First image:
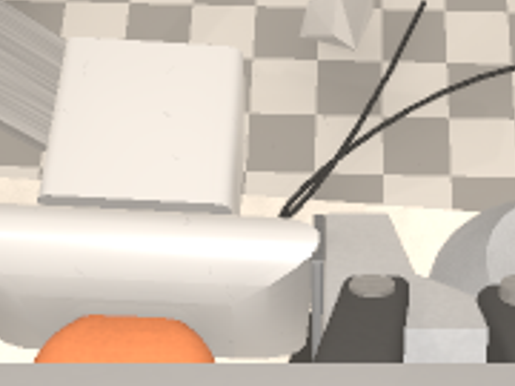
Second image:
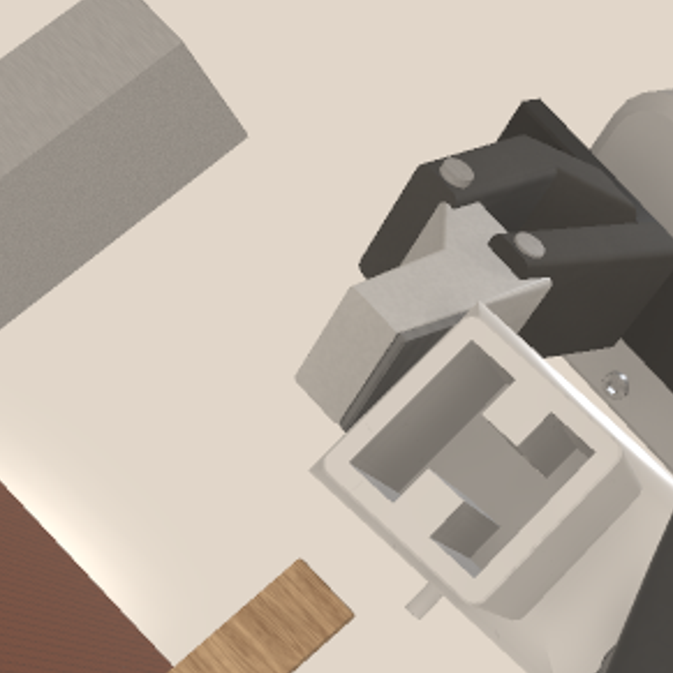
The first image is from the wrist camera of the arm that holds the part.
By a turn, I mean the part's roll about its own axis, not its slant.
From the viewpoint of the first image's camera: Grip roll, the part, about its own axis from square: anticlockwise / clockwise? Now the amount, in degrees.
4° clockwise
